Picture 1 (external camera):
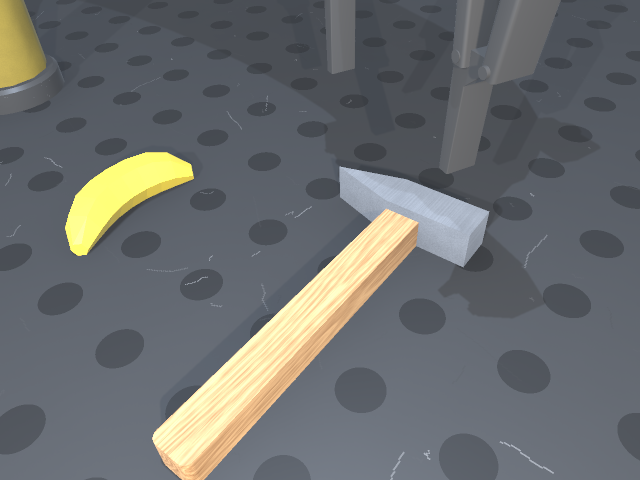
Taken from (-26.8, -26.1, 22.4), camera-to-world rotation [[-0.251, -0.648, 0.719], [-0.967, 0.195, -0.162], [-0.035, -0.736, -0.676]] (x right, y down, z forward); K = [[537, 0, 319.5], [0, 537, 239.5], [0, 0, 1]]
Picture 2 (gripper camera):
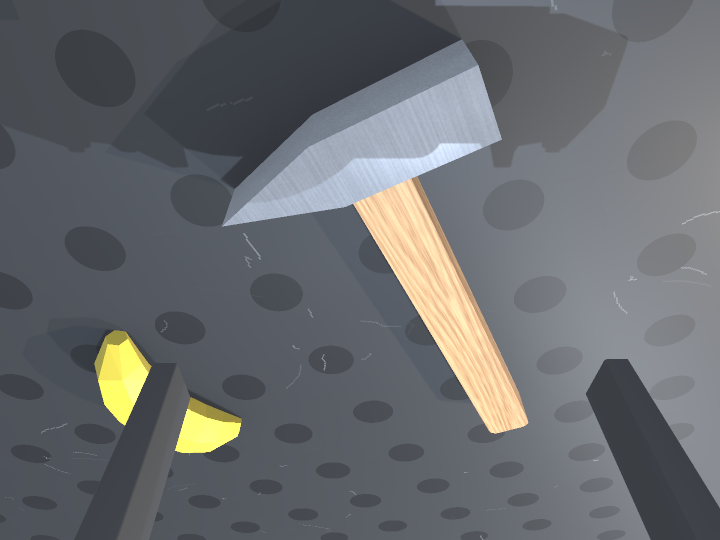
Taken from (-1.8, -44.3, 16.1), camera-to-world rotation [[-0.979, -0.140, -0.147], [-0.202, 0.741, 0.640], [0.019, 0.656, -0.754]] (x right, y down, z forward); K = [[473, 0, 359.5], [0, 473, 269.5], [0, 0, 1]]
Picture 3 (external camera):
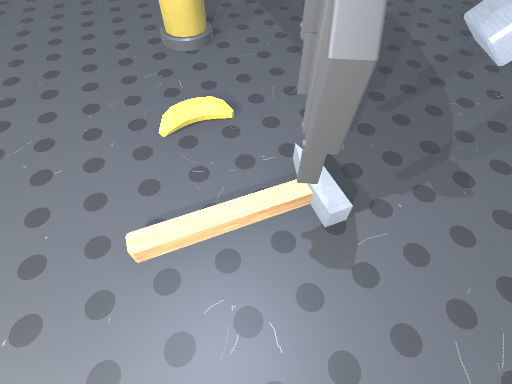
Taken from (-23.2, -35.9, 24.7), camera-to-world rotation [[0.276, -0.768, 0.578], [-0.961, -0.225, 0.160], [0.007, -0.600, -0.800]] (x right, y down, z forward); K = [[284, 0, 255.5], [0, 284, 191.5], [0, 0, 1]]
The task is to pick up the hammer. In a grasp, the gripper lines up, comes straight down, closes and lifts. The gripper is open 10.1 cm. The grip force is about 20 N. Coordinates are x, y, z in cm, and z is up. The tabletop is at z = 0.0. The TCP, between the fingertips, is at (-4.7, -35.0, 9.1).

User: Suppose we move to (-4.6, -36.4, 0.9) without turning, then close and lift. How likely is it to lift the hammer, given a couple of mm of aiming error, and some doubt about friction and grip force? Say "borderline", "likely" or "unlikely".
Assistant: borderline

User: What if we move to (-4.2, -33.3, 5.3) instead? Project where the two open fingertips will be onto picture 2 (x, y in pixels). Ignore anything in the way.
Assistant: (201, 313) and (509, 311)
